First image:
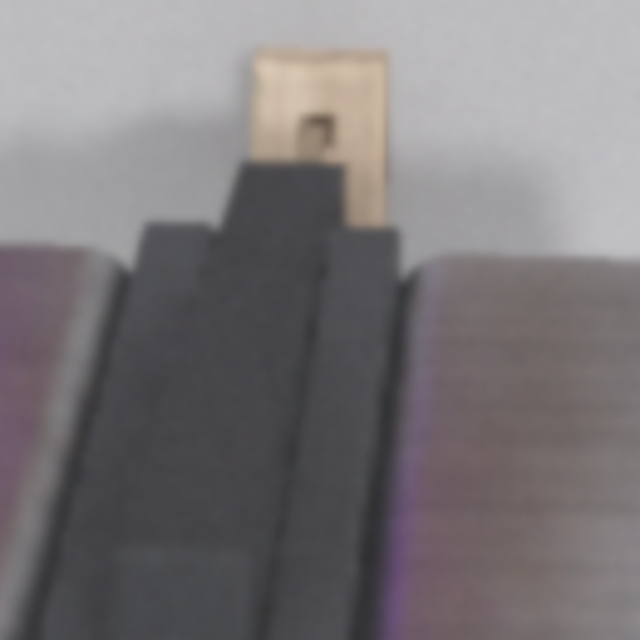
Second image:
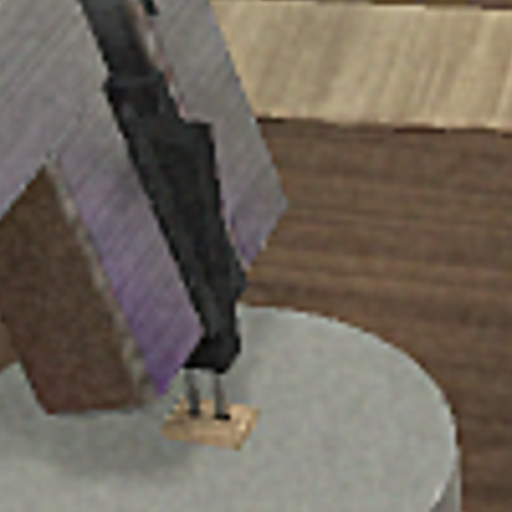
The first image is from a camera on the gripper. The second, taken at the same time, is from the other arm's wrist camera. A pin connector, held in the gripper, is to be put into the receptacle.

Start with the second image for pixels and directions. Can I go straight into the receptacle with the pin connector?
Yes. It's lined up and straight, so slide it straight in.
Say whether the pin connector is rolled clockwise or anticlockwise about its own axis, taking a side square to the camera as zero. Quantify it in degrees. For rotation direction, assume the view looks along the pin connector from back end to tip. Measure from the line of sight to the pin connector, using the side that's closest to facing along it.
Hard to tell from this view: somewhere between 62 deg clockwise and 8 deg clockwise. I'd look again from closer, or from another side.
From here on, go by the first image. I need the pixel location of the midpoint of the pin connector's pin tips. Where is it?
(315, 171)
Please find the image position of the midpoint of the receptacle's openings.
(315, 169)
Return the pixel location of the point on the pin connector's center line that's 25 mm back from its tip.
(201, 581)
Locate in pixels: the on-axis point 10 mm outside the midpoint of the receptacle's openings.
(277, 308)
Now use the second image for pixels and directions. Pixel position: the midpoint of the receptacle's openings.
(209, 413)
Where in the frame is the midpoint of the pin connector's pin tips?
(208, 412)
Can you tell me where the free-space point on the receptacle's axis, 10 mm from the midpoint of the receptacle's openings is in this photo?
(195, 319)
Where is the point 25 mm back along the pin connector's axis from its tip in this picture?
(174, 167)
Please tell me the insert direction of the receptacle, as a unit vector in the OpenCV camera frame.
[0.01, 0.75, 0.66]
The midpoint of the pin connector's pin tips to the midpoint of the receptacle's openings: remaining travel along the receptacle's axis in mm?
0 mm
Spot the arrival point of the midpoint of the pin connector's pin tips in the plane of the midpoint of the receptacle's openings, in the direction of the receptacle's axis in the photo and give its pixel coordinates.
(209, 413)
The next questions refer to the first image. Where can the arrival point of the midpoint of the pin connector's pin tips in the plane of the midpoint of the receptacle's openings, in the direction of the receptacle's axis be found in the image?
(315, 169)
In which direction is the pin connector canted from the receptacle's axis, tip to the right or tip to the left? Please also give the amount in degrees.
0 deg
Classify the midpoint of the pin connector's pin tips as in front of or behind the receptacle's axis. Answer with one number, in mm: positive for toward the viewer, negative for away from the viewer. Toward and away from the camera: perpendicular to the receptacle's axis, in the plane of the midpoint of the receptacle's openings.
0
